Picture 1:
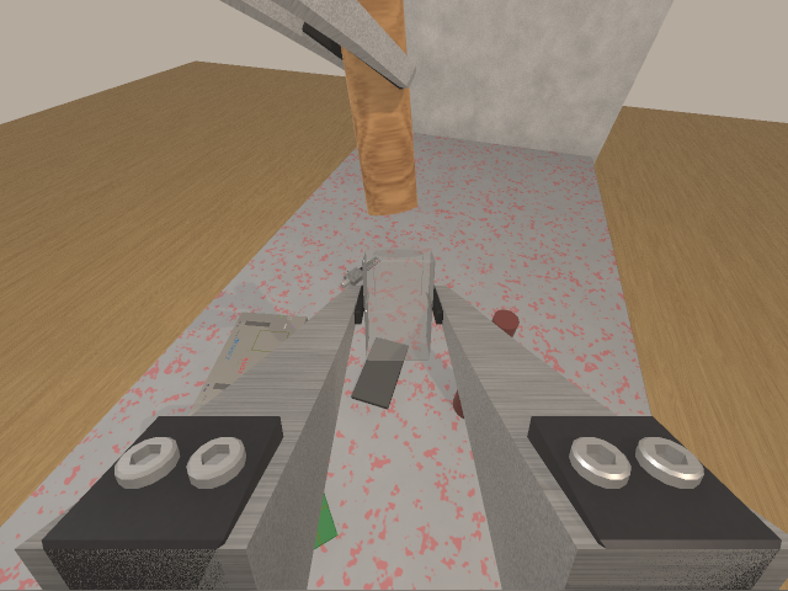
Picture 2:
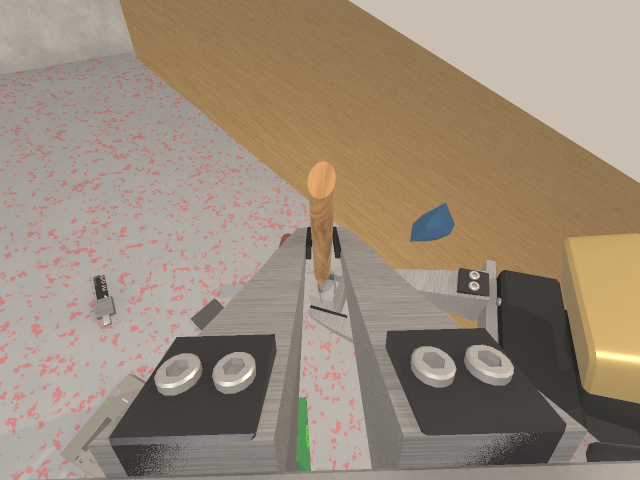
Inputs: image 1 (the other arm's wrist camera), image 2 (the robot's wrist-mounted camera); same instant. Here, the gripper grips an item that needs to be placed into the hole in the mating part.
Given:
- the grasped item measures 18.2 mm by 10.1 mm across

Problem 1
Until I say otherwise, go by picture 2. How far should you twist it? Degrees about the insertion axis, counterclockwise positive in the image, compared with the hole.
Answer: -15
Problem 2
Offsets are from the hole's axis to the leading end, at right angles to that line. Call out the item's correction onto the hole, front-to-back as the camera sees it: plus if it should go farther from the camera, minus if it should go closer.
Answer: +2 mm
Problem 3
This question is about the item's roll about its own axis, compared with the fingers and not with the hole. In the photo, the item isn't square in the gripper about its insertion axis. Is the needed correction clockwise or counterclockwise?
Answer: Counterclockwise
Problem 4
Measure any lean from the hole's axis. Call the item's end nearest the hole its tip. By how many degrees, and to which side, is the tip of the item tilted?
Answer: 5° to the left
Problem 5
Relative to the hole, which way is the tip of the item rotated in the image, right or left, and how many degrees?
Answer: Left, 5 degrees
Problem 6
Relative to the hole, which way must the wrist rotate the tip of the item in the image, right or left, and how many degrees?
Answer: Right, 5 degrees
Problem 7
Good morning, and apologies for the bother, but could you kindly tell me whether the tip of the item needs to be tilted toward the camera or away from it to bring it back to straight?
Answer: Toward
